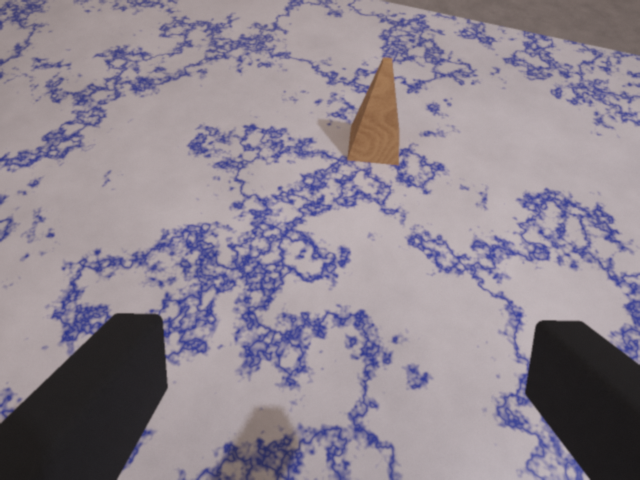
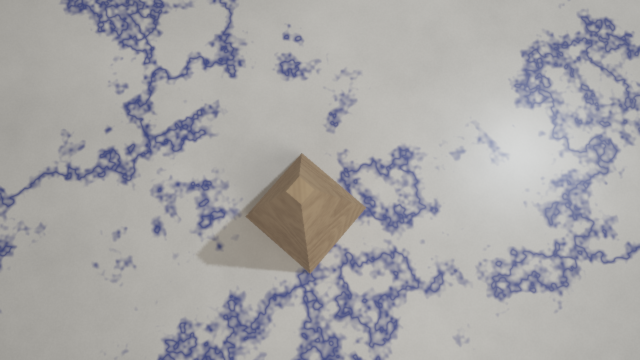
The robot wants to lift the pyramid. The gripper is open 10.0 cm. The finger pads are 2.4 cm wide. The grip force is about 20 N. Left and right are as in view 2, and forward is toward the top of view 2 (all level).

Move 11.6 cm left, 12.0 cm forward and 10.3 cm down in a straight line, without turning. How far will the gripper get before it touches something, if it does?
All the way
